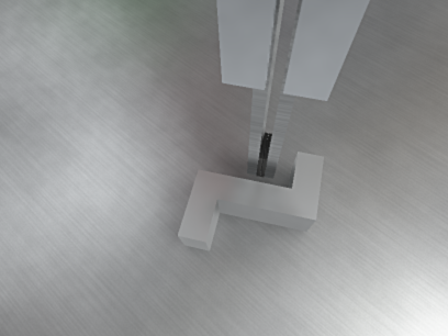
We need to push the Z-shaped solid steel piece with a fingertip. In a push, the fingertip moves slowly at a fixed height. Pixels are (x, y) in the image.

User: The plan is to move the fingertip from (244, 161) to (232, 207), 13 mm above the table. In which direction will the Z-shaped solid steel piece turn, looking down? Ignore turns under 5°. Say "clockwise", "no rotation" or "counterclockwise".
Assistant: counterclockwise
